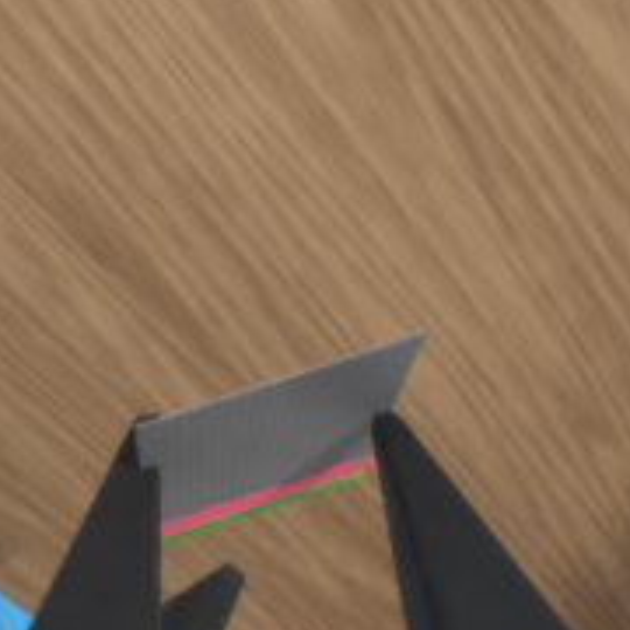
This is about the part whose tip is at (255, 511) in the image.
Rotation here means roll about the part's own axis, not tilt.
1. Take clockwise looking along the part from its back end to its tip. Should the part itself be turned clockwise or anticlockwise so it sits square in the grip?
Clockwise

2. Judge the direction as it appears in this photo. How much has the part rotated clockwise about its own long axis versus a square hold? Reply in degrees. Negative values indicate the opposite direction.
-18

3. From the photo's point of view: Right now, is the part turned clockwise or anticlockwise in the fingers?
Anticlockwise
